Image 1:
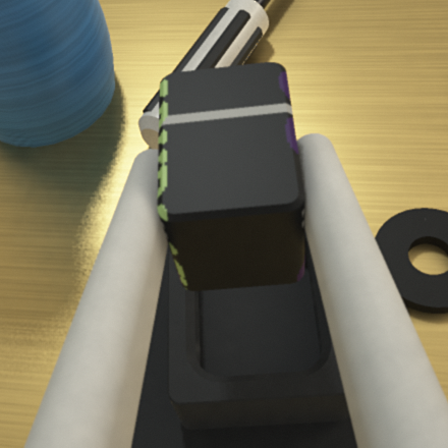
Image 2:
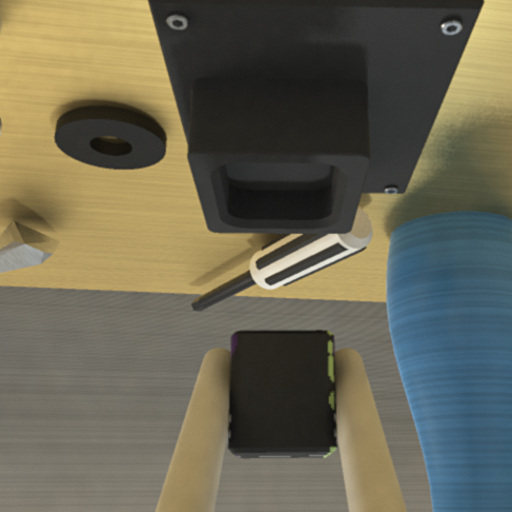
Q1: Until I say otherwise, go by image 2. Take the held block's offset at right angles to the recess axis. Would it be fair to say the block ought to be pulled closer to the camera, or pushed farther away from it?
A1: pushed

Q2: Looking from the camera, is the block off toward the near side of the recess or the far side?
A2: Near side

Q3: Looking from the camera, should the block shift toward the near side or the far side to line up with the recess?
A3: Far side

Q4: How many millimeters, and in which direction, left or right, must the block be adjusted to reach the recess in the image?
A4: 1.1 mm, left
